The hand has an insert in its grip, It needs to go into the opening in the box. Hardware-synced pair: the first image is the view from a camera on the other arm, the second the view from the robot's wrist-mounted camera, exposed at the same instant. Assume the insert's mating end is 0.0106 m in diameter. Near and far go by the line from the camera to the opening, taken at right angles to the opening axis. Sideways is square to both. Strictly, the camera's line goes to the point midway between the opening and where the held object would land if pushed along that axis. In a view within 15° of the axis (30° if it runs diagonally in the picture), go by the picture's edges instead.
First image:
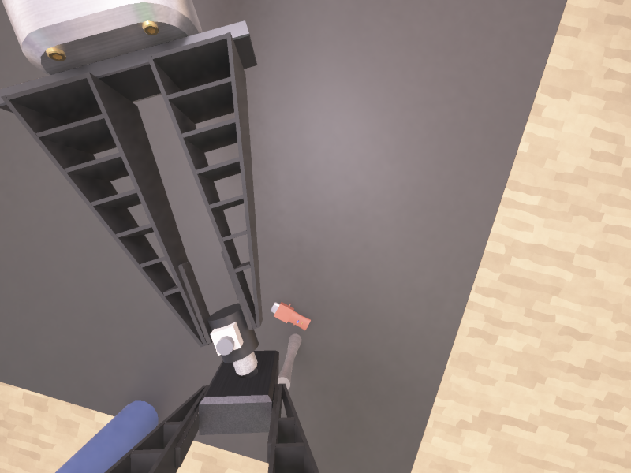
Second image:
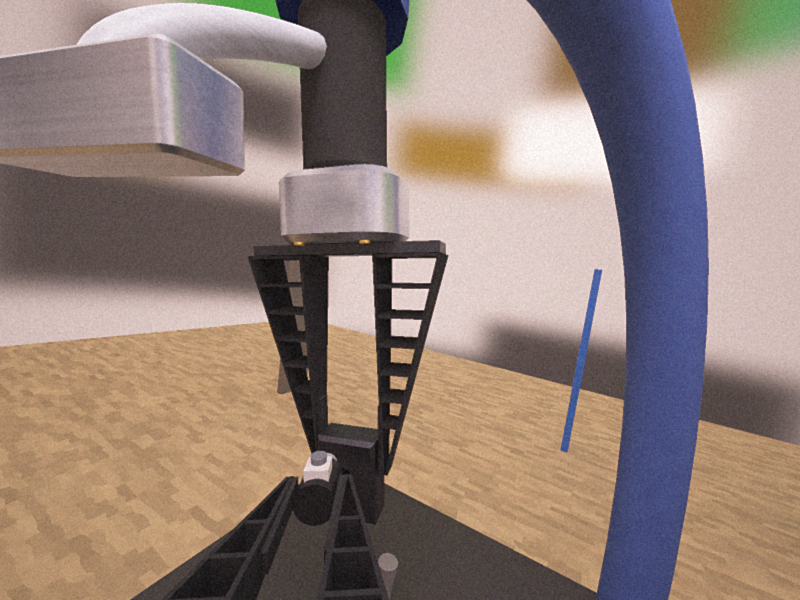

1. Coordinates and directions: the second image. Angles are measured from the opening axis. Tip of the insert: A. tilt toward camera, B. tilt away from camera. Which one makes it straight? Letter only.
A
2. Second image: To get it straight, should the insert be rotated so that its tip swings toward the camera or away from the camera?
Toward the camera
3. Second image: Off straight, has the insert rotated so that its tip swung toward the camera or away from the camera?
Away from the camera
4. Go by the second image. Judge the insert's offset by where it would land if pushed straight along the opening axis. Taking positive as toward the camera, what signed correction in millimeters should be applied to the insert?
-10 mm
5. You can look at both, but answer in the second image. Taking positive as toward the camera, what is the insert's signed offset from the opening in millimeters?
+10 mm
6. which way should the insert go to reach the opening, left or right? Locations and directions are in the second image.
right
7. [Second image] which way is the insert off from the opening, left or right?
left
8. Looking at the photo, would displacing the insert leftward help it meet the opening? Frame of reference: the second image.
No
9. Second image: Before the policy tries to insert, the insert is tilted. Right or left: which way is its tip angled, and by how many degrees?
Left, 15 degrees
